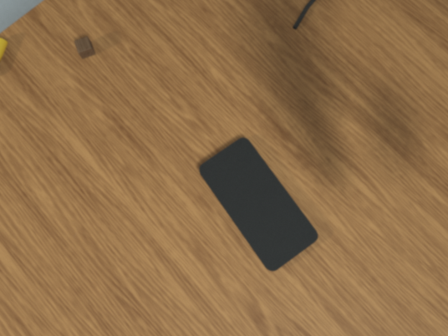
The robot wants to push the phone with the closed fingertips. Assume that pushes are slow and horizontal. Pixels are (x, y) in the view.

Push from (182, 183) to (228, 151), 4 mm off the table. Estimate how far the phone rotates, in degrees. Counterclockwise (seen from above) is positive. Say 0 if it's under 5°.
-28
